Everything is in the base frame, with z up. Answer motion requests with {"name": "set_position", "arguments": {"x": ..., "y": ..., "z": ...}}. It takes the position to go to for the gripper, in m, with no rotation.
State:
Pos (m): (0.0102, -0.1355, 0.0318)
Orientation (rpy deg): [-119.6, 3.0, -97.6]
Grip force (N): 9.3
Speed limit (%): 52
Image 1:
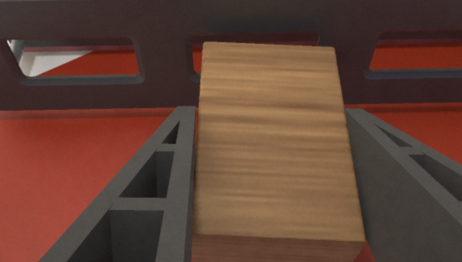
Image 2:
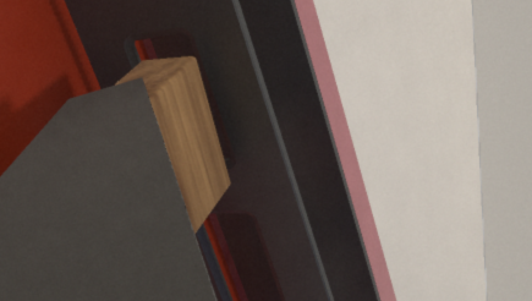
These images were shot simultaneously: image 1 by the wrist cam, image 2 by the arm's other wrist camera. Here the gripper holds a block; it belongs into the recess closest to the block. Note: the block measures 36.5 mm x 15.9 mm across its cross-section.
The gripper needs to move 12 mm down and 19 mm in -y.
{"name": "set_position", "arguments": {"x": 0.0102, "y": -0.1545, "z": 0.0198}}
